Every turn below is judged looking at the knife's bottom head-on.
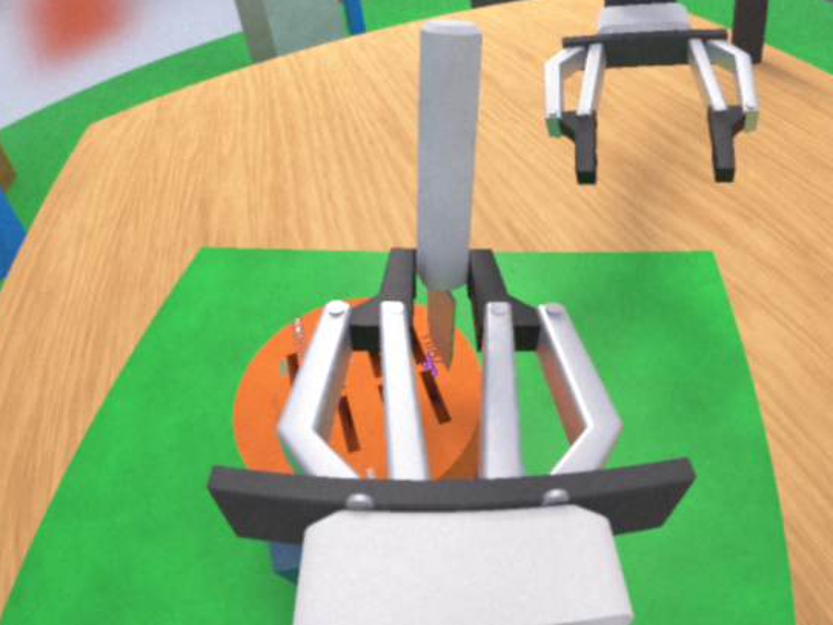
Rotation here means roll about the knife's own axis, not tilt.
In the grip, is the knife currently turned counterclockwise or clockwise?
Clockwise
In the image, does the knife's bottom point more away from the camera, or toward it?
Away
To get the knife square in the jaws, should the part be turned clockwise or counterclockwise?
Counterclockwise
